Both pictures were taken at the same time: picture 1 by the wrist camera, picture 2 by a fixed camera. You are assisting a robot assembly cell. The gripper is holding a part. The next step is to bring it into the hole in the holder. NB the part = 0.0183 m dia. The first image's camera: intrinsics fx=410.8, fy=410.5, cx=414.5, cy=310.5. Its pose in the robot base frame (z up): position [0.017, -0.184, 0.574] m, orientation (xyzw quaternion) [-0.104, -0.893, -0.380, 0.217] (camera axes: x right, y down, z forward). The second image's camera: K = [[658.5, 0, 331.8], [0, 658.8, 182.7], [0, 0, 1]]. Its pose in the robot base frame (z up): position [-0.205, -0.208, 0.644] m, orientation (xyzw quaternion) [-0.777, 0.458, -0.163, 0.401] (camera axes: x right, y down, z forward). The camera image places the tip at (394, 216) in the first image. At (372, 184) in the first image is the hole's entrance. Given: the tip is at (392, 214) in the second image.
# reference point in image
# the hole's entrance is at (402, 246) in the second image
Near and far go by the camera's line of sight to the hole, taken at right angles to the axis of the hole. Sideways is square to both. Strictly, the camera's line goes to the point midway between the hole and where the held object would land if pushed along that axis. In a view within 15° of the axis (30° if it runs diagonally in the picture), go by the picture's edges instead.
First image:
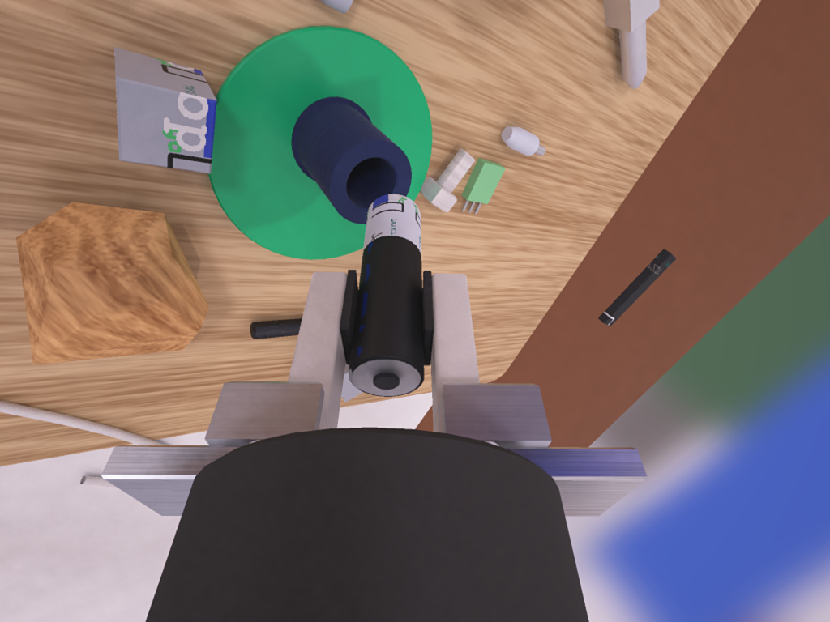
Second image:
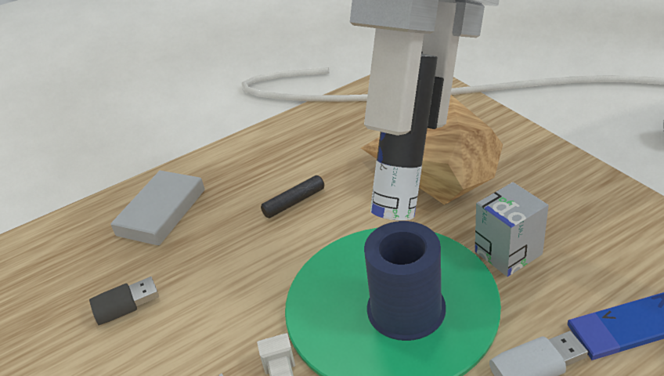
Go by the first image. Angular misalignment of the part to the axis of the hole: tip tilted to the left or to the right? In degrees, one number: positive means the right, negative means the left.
+25
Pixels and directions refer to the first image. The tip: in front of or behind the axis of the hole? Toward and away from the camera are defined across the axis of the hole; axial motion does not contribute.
Behind
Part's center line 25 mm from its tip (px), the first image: (391, 265)
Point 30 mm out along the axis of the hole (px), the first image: (410, 226)
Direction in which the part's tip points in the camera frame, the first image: [0.00, -0.75, 0.66]
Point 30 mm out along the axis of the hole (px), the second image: (398, 192)
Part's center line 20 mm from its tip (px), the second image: (398, 166)
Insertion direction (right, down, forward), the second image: [0.11, 0.77, 0.63]
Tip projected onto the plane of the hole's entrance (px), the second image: (394, 244)
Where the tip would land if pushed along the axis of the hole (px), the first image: (373, 193)
